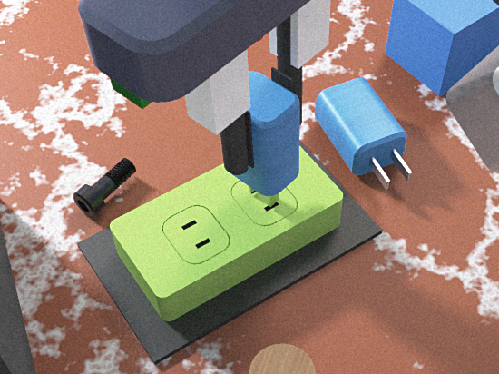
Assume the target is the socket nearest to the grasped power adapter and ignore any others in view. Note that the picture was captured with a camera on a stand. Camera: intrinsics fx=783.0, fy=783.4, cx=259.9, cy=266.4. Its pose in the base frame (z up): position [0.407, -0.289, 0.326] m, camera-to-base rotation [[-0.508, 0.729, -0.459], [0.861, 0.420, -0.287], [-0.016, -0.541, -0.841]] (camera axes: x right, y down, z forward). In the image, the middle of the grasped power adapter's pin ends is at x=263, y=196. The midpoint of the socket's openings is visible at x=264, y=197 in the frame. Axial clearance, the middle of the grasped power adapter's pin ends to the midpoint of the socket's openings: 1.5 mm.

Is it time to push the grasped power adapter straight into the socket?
Not yet. Twist the grasped power adapter 14.1° clockwise, as seen from its rear end. Then guide it straight in.
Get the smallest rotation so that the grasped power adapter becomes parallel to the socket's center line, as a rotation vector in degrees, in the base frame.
[-2, 0, 0]
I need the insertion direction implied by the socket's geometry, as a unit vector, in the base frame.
[0.00, 0.00, -1.00]
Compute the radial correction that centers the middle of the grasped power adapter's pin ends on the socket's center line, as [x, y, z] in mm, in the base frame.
[-0.2, 0.0, 0.0]
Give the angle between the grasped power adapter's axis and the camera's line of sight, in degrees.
38.9
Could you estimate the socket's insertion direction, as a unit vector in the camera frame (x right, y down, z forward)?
[0.02, 0.54, 0.84]
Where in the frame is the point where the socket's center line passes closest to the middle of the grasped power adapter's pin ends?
x=264, y=195
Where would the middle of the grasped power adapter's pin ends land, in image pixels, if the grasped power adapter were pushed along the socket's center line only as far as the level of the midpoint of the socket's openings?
x=263, y=197
